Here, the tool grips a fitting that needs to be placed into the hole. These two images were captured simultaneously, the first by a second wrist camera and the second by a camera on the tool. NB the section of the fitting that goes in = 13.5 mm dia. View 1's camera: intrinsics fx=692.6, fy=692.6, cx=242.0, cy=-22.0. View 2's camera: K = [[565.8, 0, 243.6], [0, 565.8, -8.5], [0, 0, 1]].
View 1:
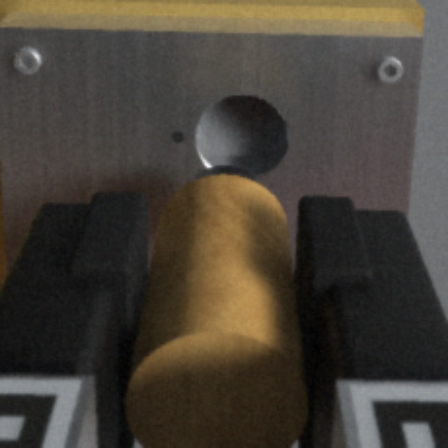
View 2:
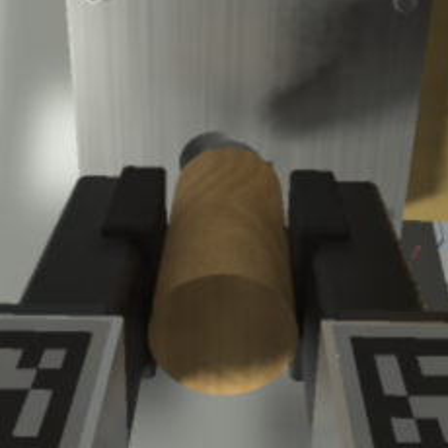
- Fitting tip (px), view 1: (224, 201)
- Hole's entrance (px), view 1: (242, 137)
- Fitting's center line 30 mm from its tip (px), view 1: (218, 350)
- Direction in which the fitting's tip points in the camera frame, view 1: [-0.01, -0.26, 0.97]
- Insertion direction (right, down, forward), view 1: [-0.01, -0.22, 0.98]
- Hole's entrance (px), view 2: (216, 164)
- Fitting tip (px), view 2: (229, 169)
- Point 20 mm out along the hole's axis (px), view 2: (212, 230)
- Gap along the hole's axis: 10.3 mm
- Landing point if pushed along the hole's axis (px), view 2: (230, 140)
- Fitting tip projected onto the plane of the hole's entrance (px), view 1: (225, 169)
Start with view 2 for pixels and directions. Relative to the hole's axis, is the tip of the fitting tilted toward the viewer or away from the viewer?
Away
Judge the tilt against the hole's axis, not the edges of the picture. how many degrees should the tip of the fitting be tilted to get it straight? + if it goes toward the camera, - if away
+3°
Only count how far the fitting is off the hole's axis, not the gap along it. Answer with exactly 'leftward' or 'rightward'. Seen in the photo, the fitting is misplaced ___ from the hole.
rightward
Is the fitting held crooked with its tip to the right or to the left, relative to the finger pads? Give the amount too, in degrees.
0°
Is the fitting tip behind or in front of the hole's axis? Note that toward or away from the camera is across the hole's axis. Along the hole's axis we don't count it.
In front
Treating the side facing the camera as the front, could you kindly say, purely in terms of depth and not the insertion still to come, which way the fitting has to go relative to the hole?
Toward the back
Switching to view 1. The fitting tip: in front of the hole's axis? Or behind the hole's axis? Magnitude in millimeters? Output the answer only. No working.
Behind, 5.9 mm
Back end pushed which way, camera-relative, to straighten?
Toward the camera.
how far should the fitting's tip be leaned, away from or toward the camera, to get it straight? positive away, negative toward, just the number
+3°
